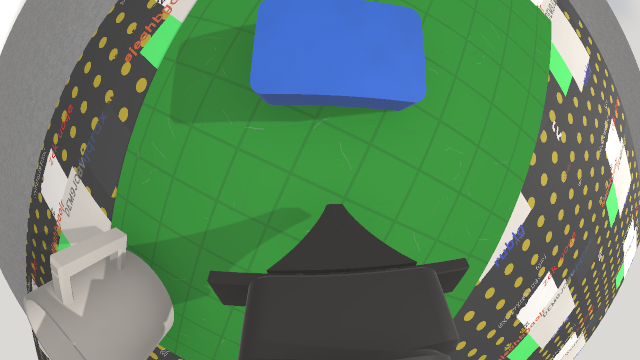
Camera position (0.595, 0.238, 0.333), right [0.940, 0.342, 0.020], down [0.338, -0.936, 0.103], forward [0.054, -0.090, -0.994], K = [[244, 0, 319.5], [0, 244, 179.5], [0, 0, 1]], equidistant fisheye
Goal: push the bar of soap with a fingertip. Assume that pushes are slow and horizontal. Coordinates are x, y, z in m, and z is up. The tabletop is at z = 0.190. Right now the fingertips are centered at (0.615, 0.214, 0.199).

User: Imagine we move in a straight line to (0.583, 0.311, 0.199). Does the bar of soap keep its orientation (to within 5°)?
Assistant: Yes

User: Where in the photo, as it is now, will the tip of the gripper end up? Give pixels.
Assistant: (338, 33)

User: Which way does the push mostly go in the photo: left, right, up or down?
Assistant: up

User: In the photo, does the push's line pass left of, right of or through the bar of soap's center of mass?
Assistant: Through it

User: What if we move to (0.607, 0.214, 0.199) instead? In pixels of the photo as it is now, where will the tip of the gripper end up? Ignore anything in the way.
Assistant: (321, 204)

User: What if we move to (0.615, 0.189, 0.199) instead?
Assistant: (319, 247)
